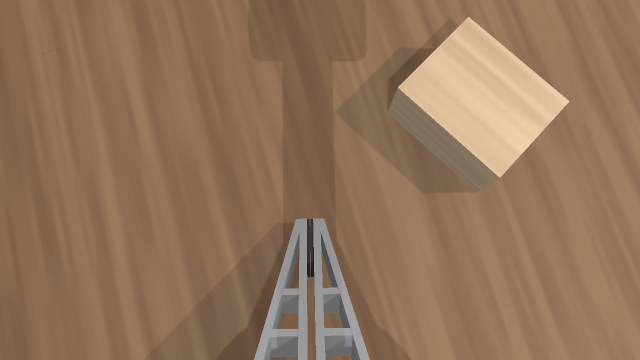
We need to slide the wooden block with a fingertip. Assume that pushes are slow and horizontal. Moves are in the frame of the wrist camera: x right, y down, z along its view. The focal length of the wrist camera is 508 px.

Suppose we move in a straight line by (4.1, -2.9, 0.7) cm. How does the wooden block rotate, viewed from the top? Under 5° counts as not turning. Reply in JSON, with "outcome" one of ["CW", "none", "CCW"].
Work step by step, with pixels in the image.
The push goes from (310, 226) to (441, 132).
In the image, it goes mostly right.
The center of mass is at (472, 107). Projected to the push's height, it's at (467, 113).
The push's line passes through the center of mass.
Pushing right, through the center of mass, slides it with almost no turn.
Answer: {"outcome": "none"}
